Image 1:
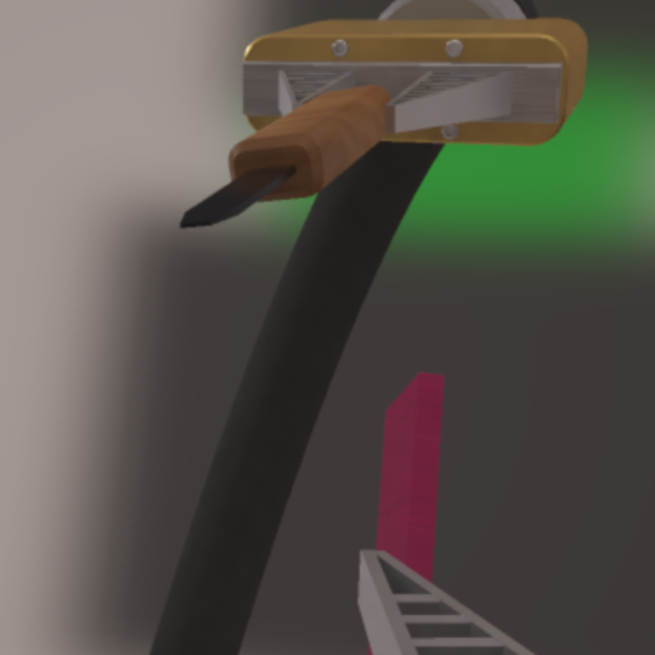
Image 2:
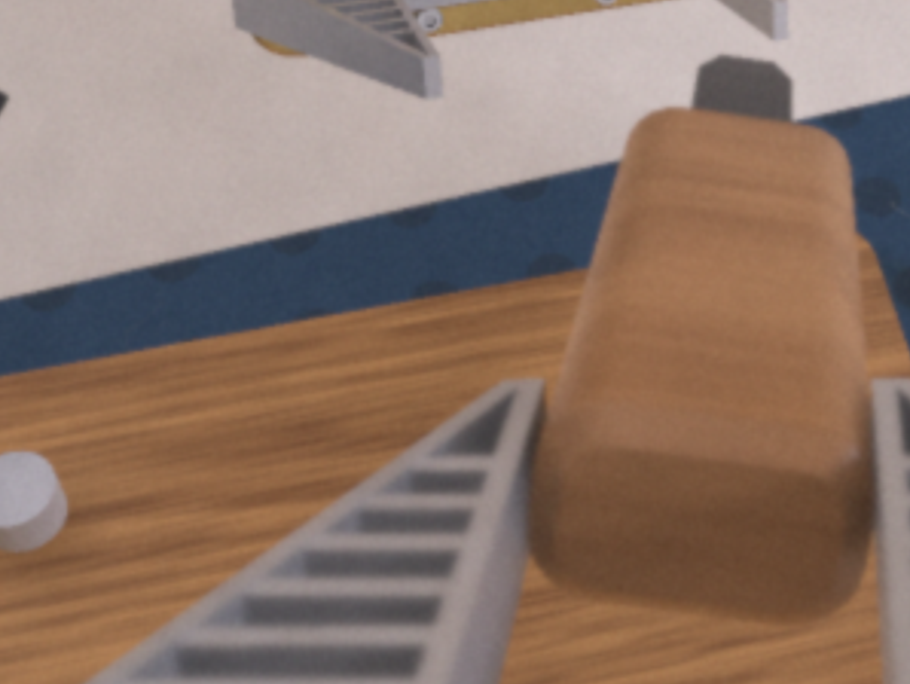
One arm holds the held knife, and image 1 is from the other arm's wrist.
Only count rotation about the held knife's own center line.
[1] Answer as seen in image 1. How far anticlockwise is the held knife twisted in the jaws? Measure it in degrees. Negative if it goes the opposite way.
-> 9
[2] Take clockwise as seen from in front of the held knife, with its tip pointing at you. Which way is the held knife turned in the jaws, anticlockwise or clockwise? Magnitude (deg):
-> 9° anticlockwise
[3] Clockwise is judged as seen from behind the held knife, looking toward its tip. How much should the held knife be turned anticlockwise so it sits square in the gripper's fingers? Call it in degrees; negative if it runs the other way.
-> 9
